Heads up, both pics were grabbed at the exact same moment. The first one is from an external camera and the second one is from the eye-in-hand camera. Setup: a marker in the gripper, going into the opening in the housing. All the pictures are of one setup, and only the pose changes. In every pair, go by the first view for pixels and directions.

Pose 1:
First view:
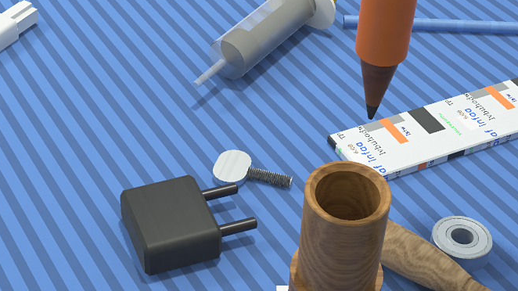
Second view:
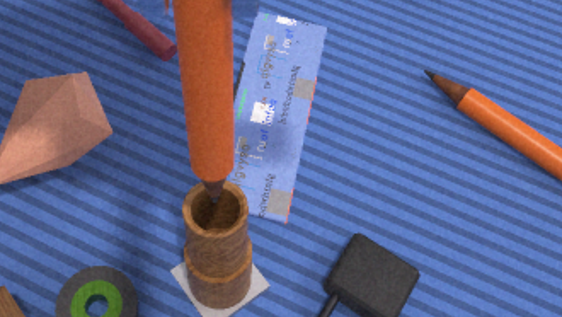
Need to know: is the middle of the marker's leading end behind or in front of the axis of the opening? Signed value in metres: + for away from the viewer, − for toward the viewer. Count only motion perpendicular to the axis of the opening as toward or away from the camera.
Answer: 0.0088
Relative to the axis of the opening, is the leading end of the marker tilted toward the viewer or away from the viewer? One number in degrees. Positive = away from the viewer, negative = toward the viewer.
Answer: 0.0
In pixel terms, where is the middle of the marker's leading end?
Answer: (370, 117)
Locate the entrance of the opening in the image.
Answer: (348, 191)
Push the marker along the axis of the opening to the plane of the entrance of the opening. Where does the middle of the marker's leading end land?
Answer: (362, 170)
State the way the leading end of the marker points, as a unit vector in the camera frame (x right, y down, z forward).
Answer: [0.04, 0.74, 0.67]

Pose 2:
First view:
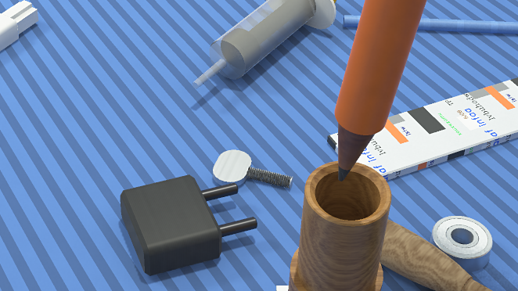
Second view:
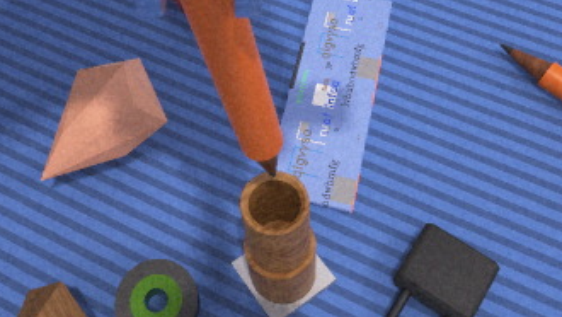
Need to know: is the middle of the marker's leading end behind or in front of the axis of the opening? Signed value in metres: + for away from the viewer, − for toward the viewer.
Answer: -0.0045
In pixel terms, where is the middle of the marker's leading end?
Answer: (341, 179)
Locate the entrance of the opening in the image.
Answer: (348, 191)
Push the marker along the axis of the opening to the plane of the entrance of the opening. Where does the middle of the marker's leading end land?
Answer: (337, 202)
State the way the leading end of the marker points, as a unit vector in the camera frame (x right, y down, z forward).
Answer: [-0.07, 0.73, 0.68]

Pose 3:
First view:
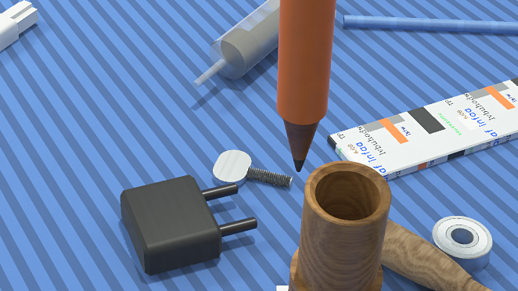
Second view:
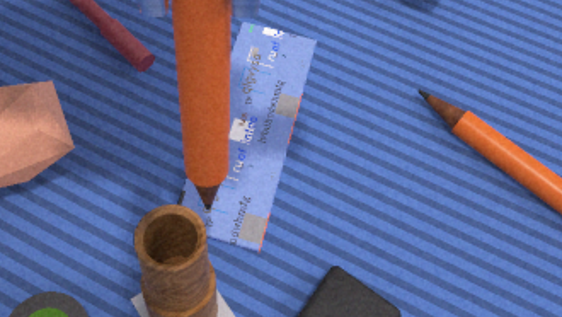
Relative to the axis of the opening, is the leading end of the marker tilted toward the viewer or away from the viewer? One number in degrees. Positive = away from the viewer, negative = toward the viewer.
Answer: 0.3
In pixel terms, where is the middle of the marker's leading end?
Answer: (298, 170)
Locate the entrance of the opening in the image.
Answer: (348, 191)
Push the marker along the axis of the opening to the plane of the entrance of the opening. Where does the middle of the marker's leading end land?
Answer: (296, 186)
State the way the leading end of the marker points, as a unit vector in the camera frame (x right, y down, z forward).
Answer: [0.06, 0.74, 0.67]

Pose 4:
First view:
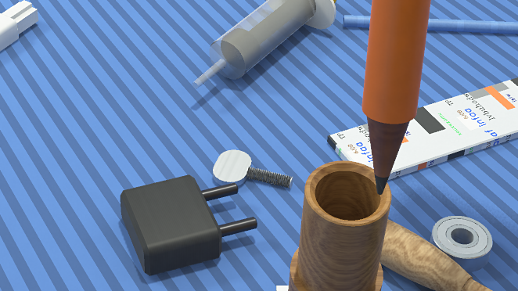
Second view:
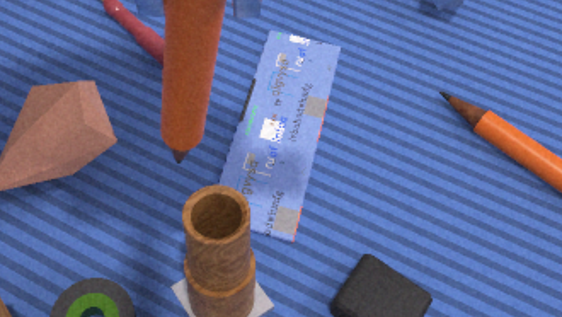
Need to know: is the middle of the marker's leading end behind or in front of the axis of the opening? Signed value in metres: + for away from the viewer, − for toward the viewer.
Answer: -0.0137
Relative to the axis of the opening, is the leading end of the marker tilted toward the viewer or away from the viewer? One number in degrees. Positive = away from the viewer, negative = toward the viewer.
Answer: -14.1
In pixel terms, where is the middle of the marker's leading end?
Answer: (379, 193)
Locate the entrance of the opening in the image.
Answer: (348, 191)
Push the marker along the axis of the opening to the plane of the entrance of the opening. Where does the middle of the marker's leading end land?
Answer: (372, 234)
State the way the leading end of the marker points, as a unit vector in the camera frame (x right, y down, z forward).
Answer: [0.02, 0.88, 0.47]

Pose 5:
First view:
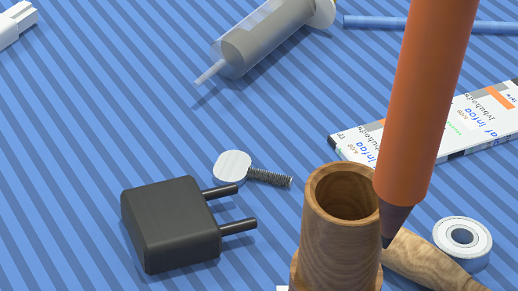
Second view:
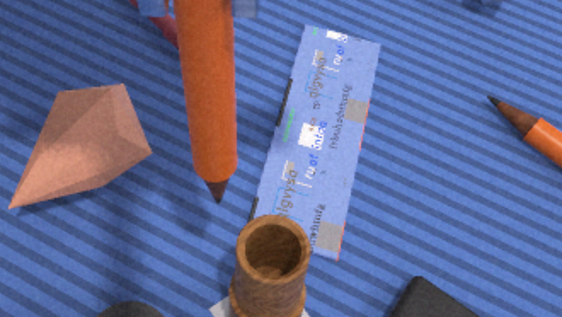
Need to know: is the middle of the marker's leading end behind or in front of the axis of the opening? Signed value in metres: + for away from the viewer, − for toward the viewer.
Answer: -0.0198
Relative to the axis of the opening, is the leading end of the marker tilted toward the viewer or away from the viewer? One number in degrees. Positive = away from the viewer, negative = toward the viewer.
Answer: 0.3
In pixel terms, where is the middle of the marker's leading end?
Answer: (384, 247)
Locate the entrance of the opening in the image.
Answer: (348, 191)
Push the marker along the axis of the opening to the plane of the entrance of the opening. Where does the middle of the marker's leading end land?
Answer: (383, 254)
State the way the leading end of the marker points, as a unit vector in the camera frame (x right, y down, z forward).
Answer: [0.01, 0.73, 0.68]

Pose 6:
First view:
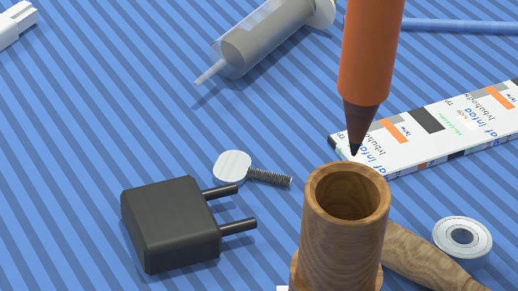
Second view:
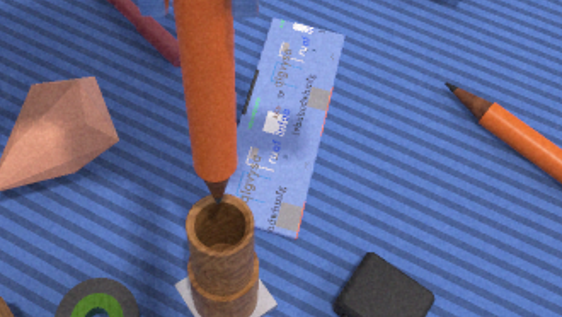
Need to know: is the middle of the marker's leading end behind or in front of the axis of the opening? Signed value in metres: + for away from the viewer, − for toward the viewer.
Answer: 0.0000
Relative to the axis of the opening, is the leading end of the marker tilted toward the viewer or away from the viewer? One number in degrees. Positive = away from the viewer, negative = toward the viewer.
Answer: 0.0
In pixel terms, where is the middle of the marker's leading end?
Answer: (353, 154)
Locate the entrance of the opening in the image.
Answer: (348, 191)
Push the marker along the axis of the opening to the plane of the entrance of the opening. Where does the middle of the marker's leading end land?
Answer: (348, 191)
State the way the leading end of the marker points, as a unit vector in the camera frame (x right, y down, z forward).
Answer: [0.04, 0.74, 0.67]
